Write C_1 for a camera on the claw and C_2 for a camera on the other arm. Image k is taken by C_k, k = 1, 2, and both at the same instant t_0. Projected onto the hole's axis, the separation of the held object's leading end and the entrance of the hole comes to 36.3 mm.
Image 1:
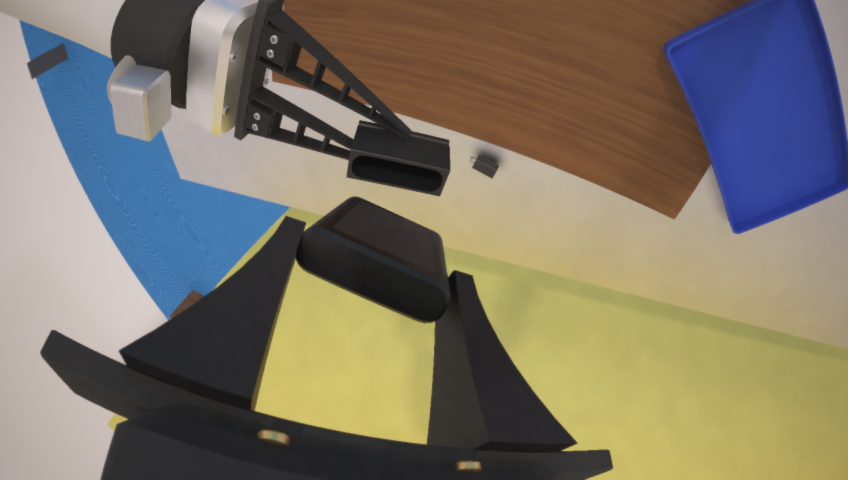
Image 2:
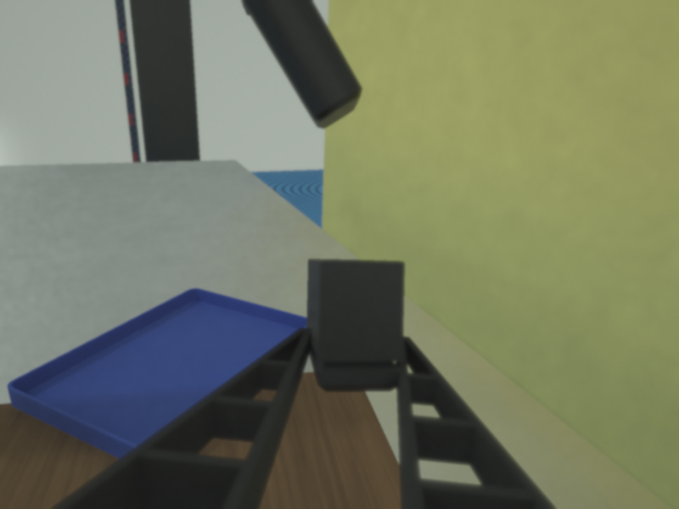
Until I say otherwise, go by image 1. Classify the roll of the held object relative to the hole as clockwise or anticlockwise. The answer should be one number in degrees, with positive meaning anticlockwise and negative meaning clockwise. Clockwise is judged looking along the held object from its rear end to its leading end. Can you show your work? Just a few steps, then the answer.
Across its leading end, its midline runs from (345, 207) to (436, 249)
Matched to the hole, that would run from (343, 215) to (439, 241)
So it's rolled about 10° clockwise
Final answer: -10
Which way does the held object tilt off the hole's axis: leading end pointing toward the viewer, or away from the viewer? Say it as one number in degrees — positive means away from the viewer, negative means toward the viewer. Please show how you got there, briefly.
If it were straight, the held object would be seen about 48° from end-on
It's seen about 14° from end-on
Its rear end leans 48 - 14 = 34° toward the viewer, so its leading end points away from the viewer
Final answer: 34
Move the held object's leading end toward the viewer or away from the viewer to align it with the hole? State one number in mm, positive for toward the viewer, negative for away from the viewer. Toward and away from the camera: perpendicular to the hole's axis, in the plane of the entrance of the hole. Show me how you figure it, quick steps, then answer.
Image 1: leading end at (391, 228), hole at (397, 174)
Image 2: leading end at (339, 115), hole at (347, 259)
Let g be the gap along the axis, d the offset away from image 1's camera, and s the offset to the right in image 1
s ≈ 0.4 mm
In image 1 it looks 21.2 mm out along the axis: 0.64 g + 0.77 d = 21.2
In image 2 it looks 36.3 mm out along the axis: 1.0 g = 36.3
Solving: g = 36.3 mm, d = -2.6 mm
Final answer: -2.6
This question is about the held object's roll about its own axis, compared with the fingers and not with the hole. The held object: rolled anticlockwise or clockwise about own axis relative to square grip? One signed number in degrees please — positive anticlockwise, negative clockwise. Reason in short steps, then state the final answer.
Across its leading end, its midline runs from (345, 207) to (436, 249)
Square in the fingers, that would run from (344, 210) to (438, 246)
So it's rolled about 3° clockwise
Final answer: -3
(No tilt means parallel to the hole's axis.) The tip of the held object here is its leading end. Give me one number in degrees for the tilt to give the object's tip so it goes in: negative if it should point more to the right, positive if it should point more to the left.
+4°
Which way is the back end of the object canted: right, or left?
It's canted left.
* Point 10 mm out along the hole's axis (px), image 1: (395, 188)
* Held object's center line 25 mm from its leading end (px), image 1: (384, 246)
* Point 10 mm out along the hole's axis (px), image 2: (348, 219)
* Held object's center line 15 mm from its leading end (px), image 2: (307, 60)
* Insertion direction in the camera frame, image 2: [-0.02, 1.00, -0.01]
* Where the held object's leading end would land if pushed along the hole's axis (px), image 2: (336, 259)
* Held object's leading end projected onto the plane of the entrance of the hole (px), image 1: (398, 169)
